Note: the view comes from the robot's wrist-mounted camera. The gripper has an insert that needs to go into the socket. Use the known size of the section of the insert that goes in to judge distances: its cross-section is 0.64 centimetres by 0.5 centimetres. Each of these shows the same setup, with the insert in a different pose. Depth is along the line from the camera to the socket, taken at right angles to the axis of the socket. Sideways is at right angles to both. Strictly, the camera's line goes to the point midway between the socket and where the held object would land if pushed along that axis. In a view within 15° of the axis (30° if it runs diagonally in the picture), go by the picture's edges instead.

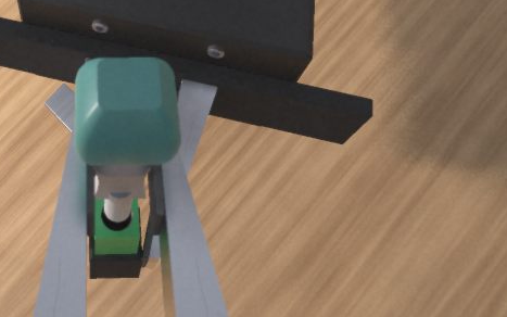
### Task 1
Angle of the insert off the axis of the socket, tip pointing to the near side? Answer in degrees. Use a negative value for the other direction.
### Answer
0

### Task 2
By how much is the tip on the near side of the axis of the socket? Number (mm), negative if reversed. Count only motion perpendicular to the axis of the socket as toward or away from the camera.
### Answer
0

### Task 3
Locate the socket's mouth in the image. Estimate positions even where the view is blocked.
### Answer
x=116, y=214

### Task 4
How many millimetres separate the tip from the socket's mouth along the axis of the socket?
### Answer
4 mm

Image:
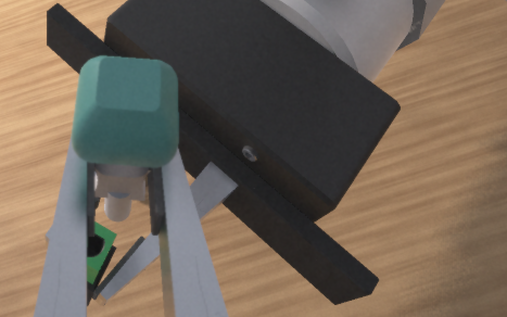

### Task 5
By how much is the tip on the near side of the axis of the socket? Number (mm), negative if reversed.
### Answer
-2

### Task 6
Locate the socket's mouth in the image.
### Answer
x=90, y=241

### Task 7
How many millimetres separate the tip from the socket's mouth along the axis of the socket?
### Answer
22 mm

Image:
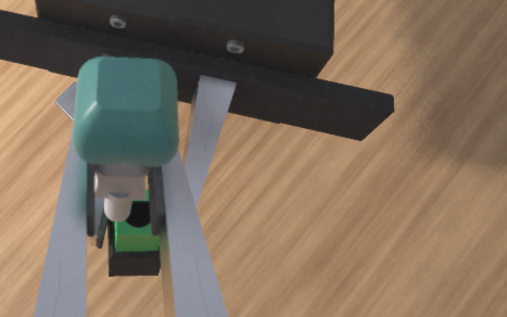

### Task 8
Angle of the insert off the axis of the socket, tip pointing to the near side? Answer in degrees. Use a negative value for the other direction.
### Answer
0

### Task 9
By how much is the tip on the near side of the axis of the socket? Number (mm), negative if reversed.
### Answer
1

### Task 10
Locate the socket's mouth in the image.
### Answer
x=138, y=211

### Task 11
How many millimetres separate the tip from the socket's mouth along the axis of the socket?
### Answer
2 mm

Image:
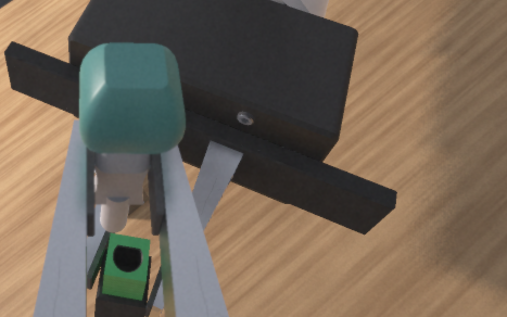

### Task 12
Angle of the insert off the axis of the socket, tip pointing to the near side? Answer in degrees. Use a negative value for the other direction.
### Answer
0

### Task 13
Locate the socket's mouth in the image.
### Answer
x=127, y=256

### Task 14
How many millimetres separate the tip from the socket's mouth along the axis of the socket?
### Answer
19 mm

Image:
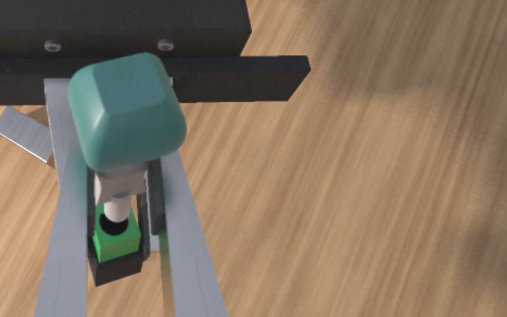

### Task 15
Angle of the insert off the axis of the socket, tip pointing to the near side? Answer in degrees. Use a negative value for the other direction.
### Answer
0

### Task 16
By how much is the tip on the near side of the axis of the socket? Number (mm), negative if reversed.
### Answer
1

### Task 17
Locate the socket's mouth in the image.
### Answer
x=114, y=220

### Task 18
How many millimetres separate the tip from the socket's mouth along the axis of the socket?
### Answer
11 mm

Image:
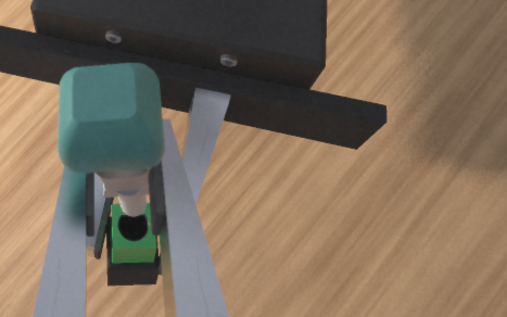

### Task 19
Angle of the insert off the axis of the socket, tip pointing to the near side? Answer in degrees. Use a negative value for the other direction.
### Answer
-3

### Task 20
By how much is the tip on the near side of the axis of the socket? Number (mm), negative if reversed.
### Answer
-3

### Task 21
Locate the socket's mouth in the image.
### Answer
x=133, y=224

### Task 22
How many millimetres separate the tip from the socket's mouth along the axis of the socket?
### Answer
8 mm

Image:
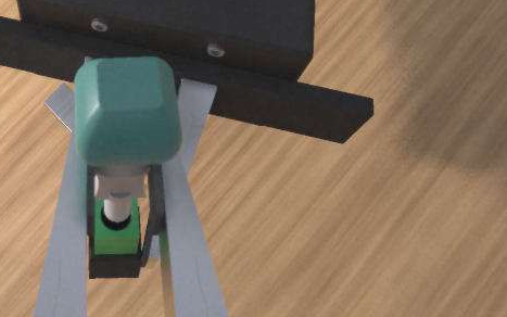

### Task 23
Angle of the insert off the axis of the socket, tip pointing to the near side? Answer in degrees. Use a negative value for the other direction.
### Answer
0

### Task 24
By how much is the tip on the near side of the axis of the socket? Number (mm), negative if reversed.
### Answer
0

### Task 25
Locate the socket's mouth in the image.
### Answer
x=116, y=214

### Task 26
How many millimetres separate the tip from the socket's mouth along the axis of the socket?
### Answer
3 mm

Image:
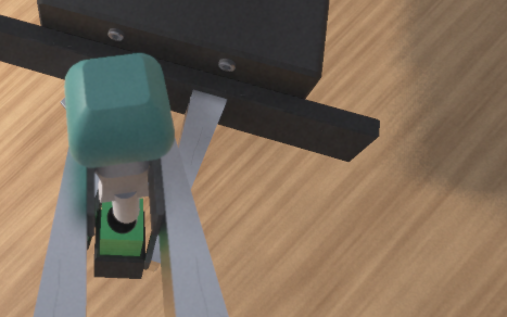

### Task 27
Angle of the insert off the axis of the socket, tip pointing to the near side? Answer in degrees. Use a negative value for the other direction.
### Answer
0

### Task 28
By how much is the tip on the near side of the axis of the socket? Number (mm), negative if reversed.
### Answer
2

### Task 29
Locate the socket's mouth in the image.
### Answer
x=122, y=218

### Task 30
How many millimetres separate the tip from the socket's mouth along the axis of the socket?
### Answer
11 mm
